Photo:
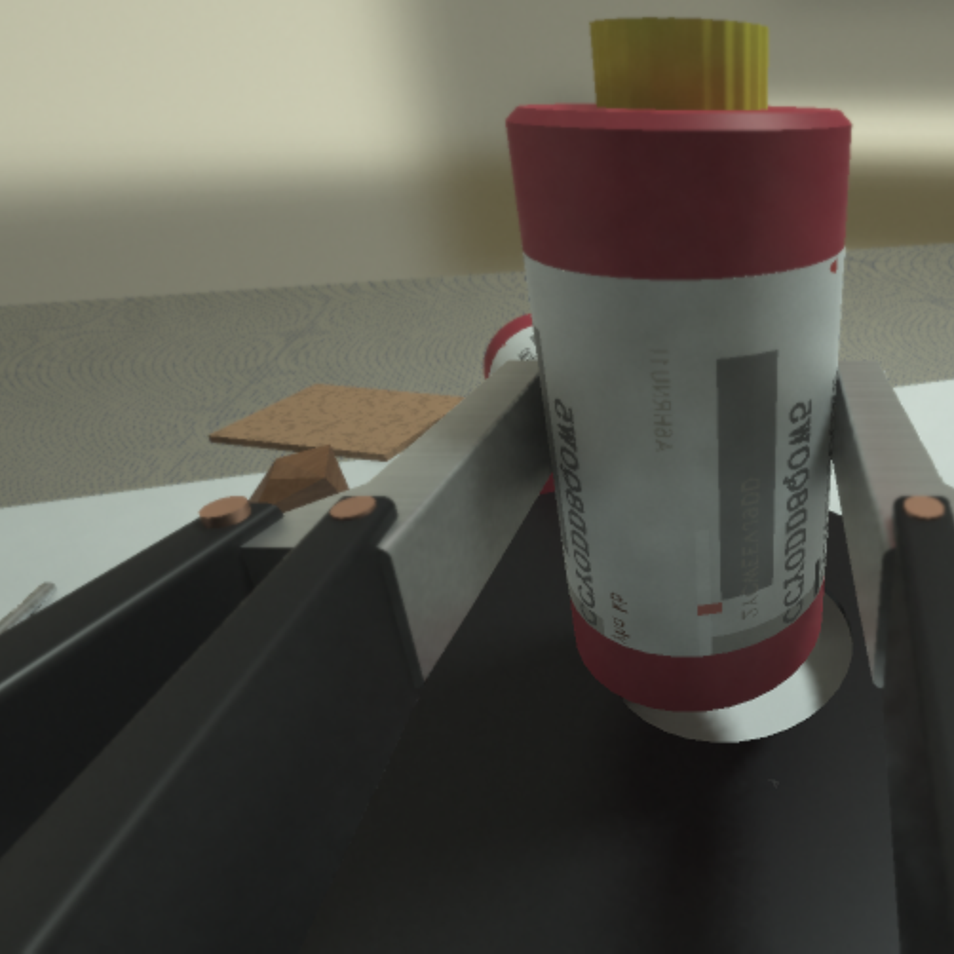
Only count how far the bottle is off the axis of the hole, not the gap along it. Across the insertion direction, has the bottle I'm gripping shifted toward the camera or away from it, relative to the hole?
It has shifted toward the camera.
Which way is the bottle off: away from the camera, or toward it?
toward
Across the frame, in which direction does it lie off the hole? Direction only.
left
